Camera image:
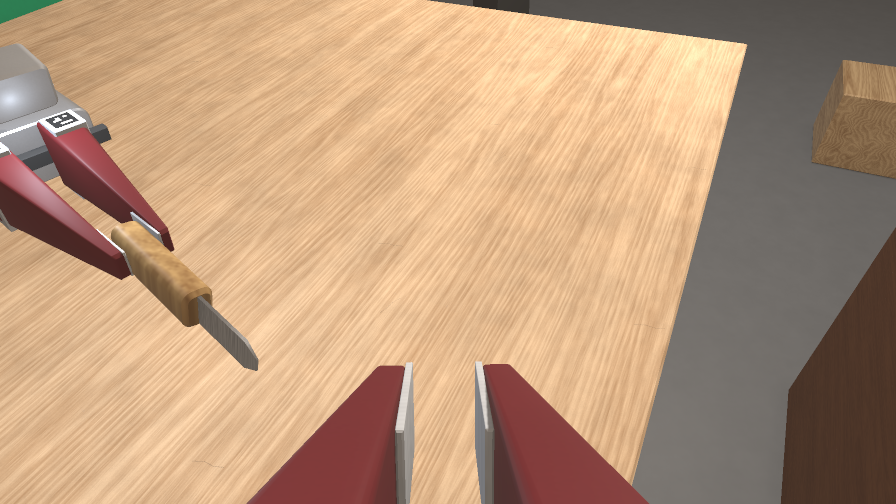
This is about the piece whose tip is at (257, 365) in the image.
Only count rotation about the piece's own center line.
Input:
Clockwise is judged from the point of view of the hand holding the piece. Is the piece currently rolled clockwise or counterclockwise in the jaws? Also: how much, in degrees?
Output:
11° counterclockwise
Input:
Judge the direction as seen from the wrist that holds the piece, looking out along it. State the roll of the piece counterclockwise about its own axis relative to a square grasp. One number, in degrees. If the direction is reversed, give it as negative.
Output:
11
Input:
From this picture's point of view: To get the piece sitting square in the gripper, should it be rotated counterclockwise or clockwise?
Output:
counterclockwise
